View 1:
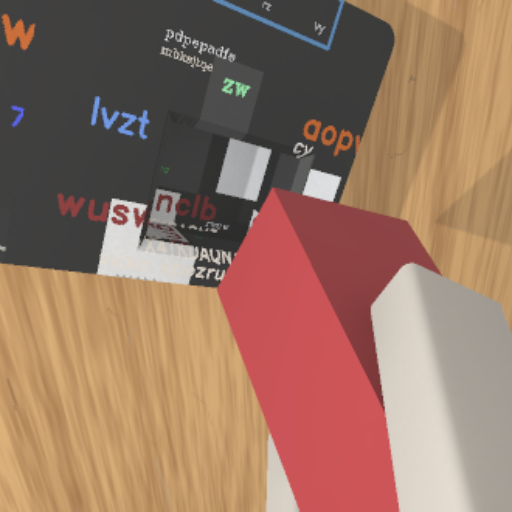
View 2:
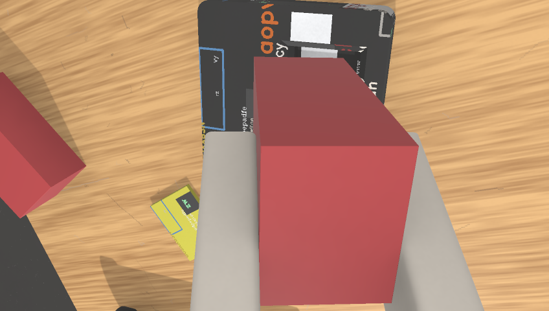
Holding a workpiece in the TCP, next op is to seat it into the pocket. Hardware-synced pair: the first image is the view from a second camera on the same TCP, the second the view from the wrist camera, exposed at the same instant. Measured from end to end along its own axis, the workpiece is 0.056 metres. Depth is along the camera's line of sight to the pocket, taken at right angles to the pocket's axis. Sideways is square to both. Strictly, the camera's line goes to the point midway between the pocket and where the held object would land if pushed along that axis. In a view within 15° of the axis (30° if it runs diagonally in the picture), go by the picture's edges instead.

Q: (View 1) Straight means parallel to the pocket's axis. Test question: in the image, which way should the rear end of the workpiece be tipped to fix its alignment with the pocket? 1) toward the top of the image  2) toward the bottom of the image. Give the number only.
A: 1

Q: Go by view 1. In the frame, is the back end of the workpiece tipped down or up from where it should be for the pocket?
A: down

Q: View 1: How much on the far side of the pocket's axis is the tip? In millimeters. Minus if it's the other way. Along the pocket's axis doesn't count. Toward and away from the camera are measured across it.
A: 3

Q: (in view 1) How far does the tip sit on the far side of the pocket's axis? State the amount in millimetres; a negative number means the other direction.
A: 3
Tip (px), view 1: [313, 254]
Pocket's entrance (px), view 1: [229, 200]
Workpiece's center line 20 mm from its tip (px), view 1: [355, 338]
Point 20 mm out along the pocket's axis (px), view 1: [274, 234]
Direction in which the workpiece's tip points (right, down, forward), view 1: [-0.36, -0.79, 0.50]
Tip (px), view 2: [296, 112]
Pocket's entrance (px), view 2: [319, 96]
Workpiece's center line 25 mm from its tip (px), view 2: [307, 150]
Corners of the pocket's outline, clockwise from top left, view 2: [286, 46], [360, 53], [350, 144], [282, 134]
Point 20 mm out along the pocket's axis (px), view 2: [303, 115]
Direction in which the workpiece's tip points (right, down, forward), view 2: [-0.06, -0.42, 0.91]
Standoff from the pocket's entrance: 29 mm
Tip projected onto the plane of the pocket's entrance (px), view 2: [319, 85]
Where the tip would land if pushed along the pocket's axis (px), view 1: [244, 202]

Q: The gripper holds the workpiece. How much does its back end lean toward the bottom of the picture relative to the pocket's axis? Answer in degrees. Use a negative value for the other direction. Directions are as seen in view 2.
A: 1
